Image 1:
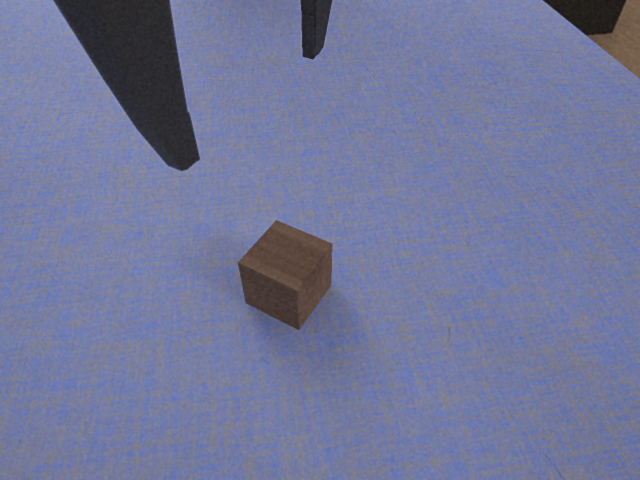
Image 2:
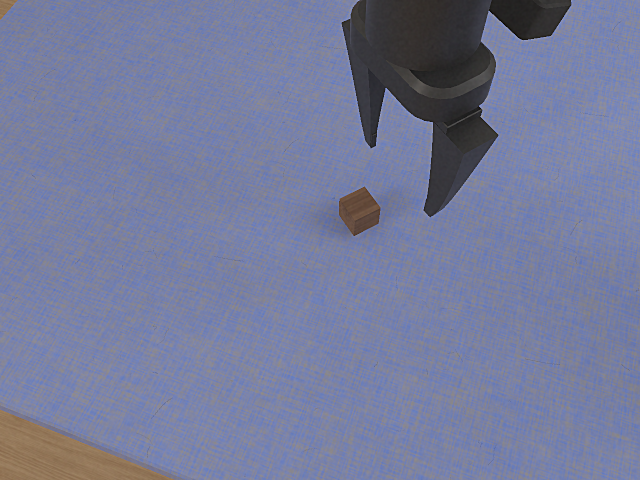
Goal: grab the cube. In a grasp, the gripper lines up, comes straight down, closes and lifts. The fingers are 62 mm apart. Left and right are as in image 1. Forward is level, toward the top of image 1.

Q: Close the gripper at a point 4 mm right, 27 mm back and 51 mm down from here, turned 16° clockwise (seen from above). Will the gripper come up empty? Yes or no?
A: No
